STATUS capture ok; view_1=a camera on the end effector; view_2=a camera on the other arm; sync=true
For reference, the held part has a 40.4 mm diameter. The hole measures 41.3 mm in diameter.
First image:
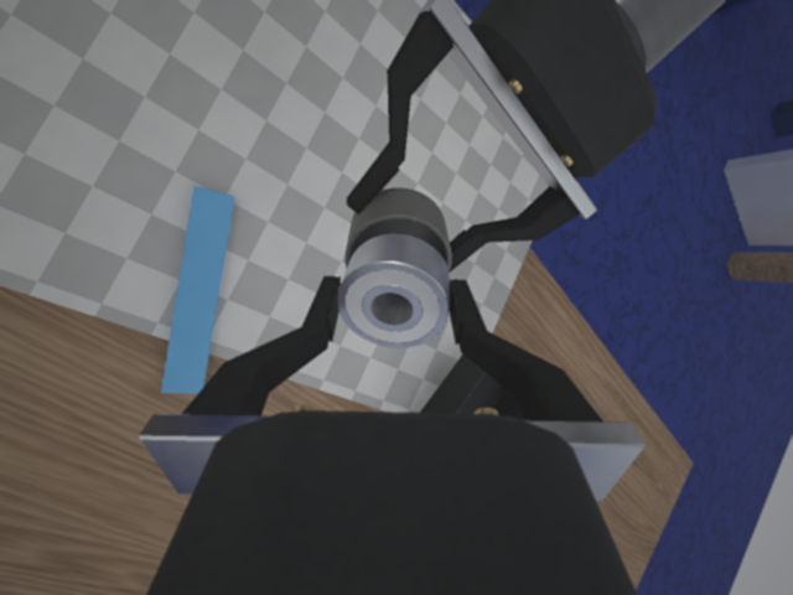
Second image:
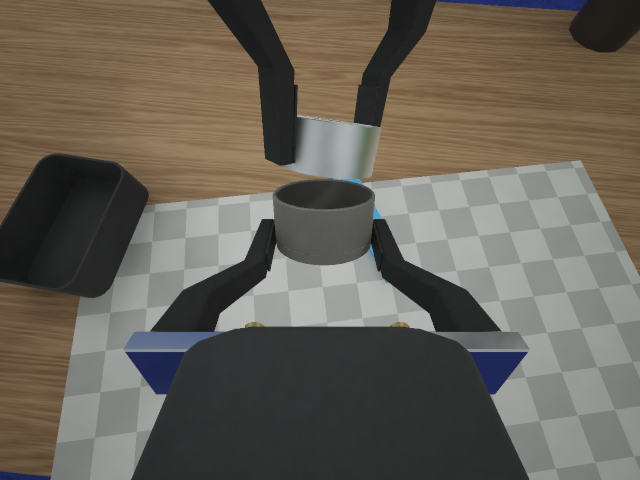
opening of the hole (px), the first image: (398, 263)
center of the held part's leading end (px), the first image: (398, 279)
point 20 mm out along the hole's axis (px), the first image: (398, 295)
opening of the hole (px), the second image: (323, 192)
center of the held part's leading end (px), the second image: (324, 167)
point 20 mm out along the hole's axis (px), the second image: (324, 144)
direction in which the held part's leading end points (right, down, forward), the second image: [-0.13, 0.90, 0.41]
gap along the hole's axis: 11 mm
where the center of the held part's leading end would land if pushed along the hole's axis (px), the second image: (324, 192)
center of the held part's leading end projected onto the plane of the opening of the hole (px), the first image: (398, 262)

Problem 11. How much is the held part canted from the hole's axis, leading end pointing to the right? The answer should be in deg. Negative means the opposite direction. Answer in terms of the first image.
7

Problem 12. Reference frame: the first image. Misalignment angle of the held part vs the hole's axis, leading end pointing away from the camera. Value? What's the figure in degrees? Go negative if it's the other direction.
3

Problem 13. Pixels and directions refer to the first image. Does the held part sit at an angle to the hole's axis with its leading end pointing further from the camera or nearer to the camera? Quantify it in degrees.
further, 3°

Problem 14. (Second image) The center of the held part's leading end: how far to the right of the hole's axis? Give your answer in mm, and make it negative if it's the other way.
0

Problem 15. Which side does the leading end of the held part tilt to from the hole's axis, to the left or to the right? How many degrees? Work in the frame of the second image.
left, 7°

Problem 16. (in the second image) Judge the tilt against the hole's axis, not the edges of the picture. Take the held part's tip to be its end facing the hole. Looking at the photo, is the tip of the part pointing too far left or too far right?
It's pointing too far left.
